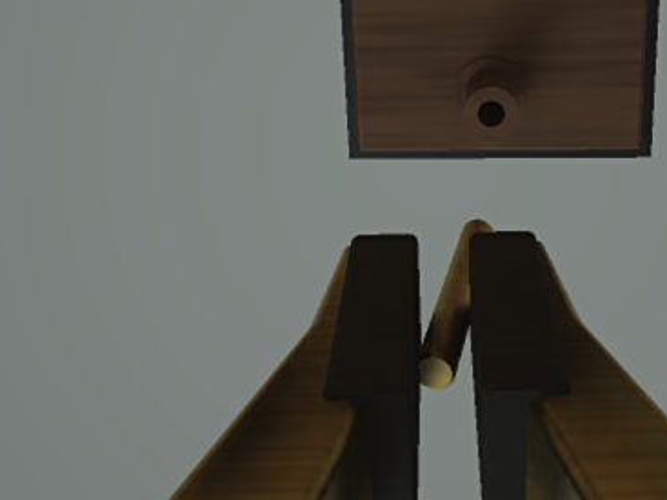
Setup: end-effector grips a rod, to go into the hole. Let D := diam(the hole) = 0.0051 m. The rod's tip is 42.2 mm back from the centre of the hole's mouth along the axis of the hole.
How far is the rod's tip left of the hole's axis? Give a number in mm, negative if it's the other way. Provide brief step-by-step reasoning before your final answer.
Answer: Tip at [478, 232], hole at [491, 114]
Gap along the axis ≈ 42.2 mm
Pushed straight in, it lands at [480, 138]
Its miss has a component of 11.0 px left
Scale that way ≈ 5.42 px/mm
Offset = 11.0 / 5.42 = 2.0 mm
So: 2.0
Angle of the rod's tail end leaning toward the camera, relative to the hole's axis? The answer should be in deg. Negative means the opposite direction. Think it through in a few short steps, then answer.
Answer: Tip at [478, 232]
30 mm back along its center line: [445, 337]
If it were straight, that would be at [476, 340]
The difference has a component of 1.3 px toward the camera
At about 7.58 px/mm, that's 1.3 / 7.58 = 0.2 mm
Its tail end leans asin(0.2 / 30) = 0° that way
So: 0
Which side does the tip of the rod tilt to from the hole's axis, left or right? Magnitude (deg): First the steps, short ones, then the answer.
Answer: Tip at [478, 232]
30 mm back along its center line: [445, 337]
If it were straight, that would be at [476, 340]
The difference has a component of 31.0 px left
At about 8.64 px/mm, that's 31.0 / 8.64 = 3.6 mm
Its tail end leans asin(3.6 / 30) = 7° that way, so its tip points right
So: right, 7°
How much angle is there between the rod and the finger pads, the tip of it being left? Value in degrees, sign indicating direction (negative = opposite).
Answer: -10
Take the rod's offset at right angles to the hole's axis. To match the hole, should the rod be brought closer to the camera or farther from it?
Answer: Closer
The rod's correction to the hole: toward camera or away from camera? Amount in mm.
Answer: Toward camera, 4.8 mm.
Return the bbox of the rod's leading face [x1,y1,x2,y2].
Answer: [465, 220, 491, 245]
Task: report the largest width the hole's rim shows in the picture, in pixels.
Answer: 28 px
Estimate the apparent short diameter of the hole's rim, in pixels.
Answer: 26 px
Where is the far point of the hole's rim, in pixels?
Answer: [491, 127]
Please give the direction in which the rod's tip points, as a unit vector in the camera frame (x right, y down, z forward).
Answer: [0.17, -0.33, 0.93]
